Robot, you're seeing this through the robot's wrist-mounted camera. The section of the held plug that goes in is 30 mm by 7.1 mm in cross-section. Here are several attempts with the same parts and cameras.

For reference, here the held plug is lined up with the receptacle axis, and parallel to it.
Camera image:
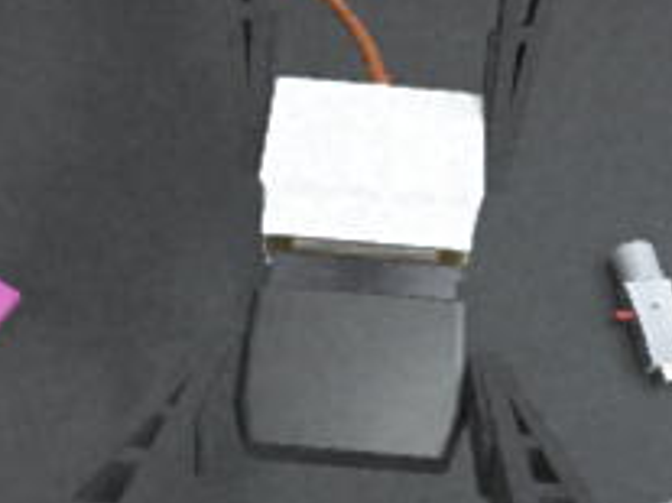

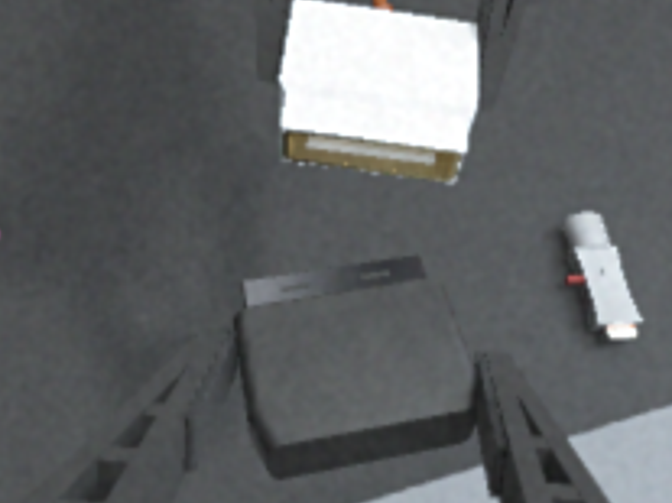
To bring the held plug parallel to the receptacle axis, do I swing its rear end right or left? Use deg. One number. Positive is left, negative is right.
17
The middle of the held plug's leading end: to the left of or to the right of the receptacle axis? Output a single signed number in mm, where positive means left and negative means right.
5
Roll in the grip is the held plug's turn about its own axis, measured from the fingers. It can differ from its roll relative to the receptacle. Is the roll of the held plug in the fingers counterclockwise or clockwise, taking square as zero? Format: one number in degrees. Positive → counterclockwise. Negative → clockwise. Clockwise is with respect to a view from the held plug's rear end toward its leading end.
1
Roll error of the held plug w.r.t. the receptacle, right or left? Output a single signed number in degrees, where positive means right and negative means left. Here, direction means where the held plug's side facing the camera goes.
-4
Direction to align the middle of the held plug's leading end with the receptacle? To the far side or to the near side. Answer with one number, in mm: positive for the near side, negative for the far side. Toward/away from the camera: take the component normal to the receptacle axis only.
0

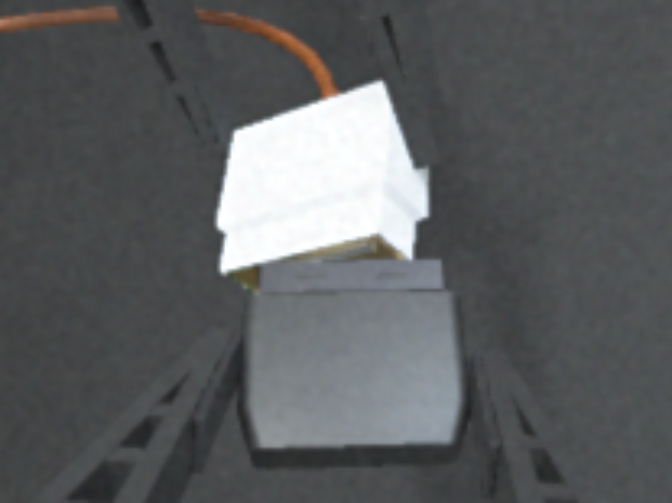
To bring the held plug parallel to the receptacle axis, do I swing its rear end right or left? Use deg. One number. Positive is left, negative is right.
6
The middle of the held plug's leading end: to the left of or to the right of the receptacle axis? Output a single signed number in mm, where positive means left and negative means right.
-6
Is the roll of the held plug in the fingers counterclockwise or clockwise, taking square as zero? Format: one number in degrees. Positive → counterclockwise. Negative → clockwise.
0
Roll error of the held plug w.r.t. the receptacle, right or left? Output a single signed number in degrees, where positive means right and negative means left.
34
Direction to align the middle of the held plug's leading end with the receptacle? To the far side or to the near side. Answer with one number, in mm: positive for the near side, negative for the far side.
-7

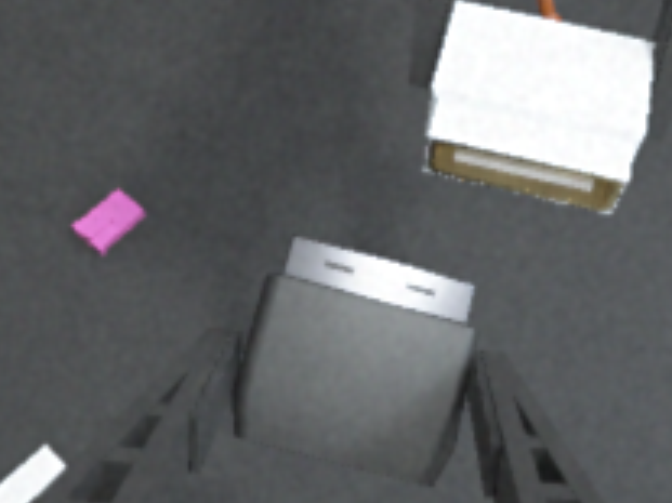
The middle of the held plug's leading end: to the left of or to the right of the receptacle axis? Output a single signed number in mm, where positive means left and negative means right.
19
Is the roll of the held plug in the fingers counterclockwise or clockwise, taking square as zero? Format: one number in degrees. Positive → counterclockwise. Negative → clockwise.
-8
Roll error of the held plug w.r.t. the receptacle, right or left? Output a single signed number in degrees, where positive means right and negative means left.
10
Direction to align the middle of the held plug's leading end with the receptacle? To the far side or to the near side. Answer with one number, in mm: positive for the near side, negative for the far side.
1

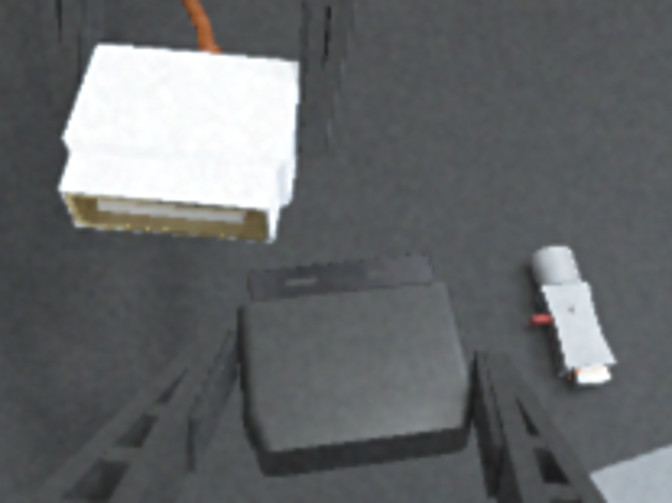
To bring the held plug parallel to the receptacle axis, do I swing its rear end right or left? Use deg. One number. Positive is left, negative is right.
12
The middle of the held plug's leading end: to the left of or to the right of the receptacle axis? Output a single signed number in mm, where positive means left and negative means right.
-29
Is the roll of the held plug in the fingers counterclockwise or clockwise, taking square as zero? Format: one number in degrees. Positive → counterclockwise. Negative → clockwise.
1
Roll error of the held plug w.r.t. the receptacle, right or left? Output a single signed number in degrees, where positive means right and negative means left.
0
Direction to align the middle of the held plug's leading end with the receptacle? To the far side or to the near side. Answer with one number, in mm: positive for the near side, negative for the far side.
0

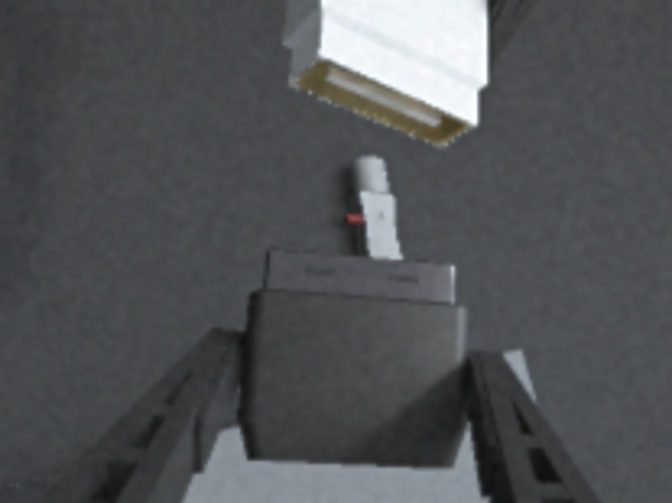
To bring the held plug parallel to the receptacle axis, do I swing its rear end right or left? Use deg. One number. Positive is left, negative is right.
1
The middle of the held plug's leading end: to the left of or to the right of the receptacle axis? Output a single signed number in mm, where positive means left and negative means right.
3
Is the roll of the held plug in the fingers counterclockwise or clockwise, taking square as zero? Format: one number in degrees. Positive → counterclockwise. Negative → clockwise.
-9
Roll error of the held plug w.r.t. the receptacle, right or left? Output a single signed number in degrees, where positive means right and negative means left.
-23
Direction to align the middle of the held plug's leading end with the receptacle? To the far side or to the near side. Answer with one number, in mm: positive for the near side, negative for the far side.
-1

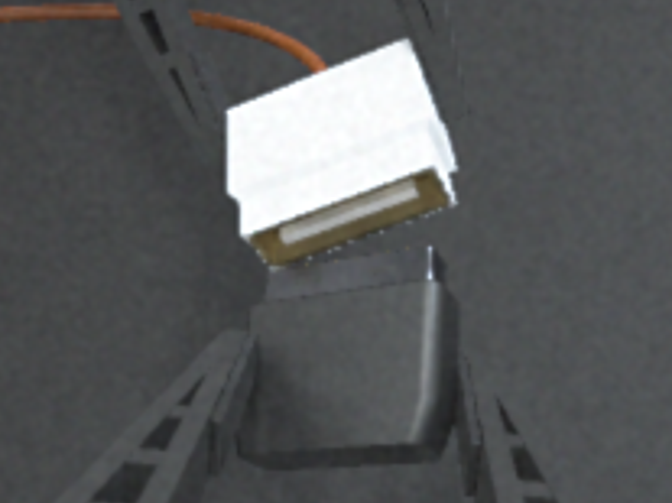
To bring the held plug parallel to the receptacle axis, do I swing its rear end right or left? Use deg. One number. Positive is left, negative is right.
-12
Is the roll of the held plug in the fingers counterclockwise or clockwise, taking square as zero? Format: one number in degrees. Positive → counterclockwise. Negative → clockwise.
28
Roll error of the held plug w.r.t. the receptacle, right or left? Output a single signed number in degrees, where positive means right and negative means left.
-4
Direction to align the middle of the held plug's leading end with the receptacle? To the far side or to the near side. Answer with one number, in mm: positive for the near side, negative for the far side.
6

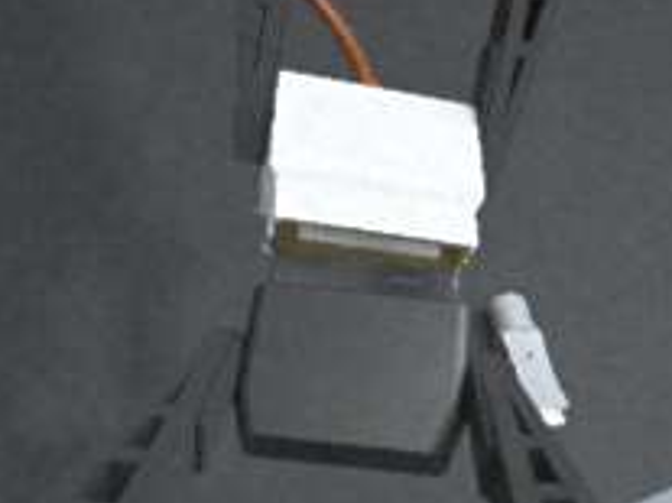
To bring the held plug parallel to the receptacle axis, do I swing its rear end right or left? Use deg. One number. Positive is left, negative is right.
-6
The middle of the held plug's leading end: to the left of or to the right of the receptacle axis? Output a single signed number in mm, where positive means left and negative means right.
1
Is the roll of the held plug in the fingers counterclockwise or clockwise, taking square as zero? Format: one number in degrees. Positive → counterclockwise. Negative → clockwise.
0
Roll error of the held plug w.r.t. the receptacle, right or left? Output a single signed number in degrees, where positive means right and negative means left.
-12
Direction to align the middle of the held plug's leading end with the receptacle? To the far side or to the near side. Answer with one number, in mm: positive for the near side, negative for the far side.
3
